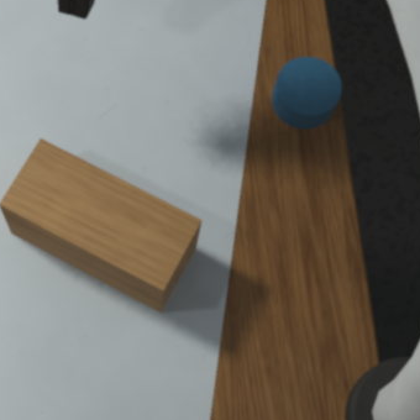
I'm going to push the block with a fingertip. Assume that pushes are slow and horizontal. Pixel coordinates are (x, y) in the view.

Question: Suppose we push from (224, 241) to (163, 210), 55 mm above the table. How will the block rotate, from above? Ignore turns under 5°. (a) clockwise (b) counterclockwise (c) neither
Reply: b
